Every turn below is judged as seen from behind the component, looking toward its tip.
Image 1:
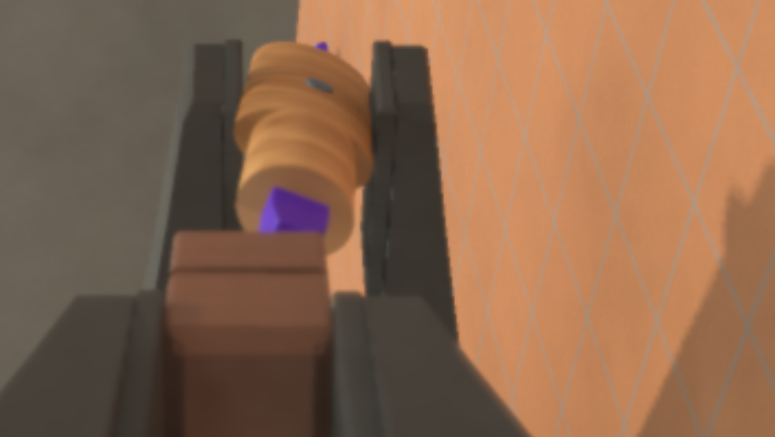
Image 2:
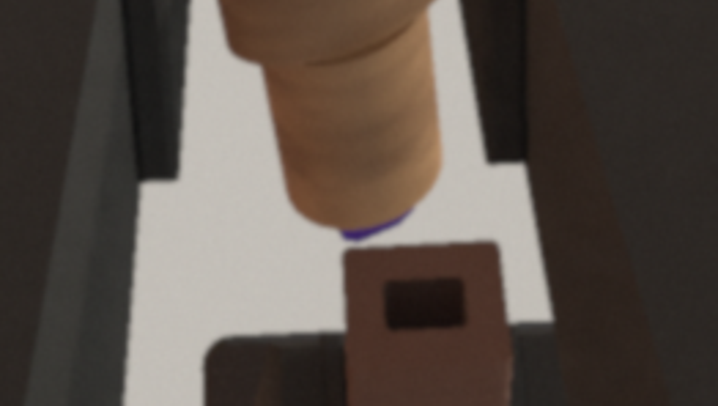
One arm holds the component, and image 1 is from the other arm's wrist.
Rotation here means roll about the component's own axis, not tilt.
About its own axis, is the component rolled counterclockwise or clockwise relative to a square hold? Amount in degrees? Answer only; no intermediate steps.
Counterclockwise, 21 degrees
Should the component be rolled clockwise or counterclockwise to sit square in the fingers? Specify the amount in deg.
Clockwise, 21 degrees
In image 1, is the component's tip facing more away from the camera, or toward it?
Toward
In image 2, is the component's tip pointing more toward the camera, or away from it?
Away
